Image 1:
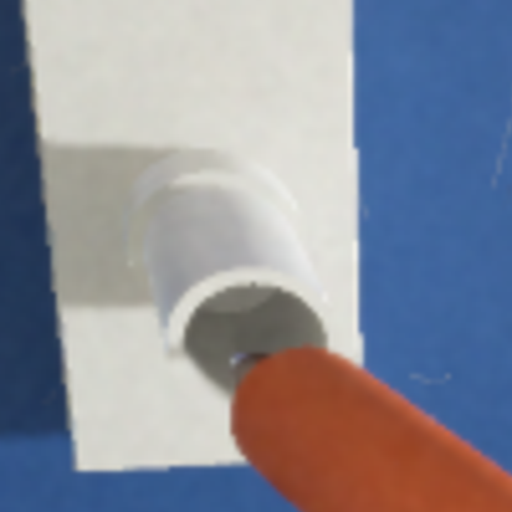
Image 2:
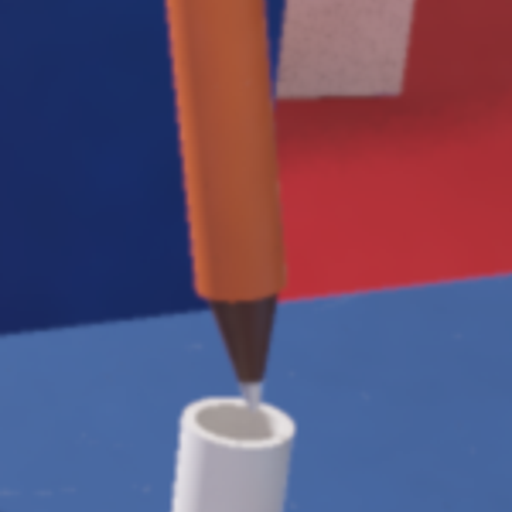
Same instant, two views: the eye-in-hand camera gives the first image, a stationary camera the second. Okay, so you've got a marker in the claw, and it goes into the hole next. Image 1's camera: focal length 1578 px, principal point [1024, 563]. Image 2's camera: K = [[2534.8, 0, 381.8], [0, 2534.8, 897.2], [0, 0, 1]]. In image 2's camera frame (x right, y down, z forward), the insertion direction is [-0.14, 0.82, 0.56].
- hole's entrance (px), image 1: [256, 346]
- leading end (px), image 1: [238, 360]
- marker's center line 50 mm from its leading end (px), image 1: [392, 487]
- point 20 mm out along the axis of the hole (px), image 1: [277, 402]
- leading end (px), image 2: [253, 410]
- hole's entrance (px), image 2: [238, 422]
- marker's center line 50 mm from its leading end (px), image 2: [228, 143]
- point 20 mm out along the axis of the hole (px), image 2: [250, 322]
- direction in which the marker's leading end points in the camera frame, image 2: [0.06, 0.84, 0.53]
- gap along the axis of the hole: 3.1 mm
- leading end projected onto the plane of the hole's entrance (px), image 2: [251, 425]
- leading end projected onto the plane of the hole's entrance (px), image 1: [235, 352]
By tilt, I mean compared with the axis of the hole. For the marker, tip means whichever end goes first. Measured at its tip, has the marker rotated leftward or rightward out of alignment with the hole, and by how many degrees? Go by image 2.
Rightward, 12°
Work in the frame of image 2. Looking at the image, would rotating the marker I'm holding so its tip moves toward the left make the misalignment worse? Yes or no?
No
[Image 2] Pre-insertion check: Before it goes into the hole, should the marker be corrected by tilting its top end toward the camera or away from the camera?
Its top end should be tilted 2° toward the camera.
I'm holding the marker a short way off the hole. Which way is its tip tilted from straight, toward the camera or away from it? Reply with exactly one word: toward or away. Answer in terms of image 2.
toward
